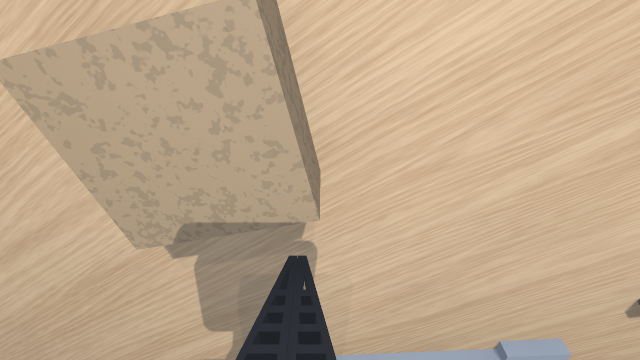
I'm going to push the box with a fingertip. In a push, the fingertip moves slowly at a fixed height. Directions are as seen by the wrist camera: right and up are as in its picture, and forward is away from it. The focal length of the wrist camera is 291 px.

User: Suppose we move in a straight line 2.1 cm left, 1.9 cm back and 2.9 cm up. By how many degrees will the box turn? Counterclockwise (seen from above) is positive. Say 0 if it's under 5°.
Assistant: 0

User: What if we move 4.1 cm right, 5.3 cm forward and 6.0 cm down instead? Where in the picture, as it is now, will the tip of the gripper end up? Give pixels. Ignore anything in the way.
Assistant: (374, 338)

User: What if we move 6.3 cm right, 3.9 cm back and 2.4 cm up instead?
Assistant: (516, 214)
